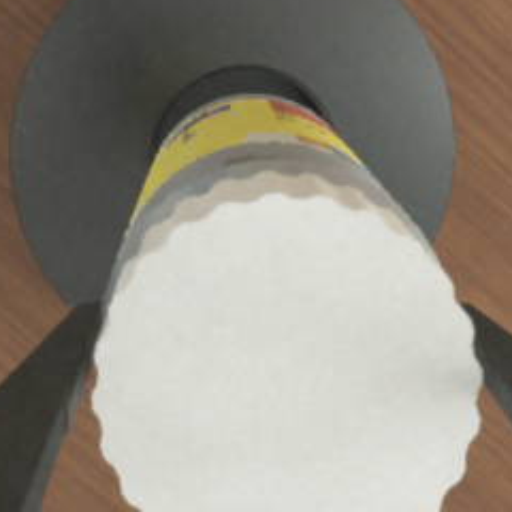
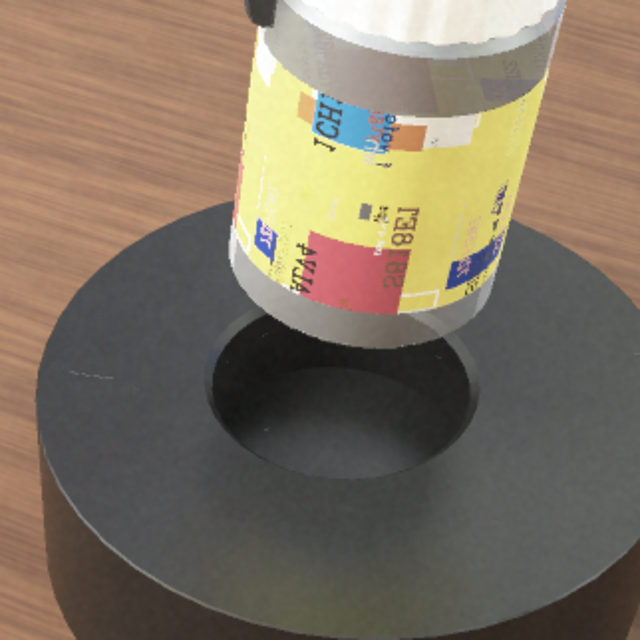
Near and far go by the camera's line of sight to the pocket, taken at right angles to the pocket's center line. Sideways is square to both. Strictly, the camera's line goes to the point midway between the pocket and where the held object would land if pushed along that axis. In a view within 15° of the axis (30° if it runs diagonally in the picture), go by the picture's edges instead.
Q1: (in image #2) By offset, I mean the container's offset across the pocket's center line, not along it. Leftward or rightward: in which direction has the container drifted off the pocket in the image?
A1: Rightward
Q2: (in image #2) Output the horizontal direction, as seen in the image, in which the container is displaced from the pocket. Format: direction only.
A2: right
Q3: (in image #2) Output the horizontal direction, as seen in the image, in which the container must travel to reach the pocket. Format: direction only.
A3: left
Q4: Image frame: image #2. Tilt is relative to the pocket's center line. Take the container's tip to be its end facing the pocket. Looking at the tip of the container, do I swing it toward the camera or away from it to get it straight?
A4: Away
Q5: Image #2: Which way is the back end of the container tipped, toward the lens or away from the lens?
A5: Away from the lens
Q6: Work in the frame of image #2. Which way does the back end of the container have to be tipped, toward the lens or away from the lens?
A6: Toward the lens
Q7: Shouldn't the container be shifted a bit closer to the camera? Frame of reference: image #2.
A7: Yes
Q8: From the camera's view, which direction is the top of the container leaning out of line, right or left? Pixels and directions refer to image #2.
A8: Right
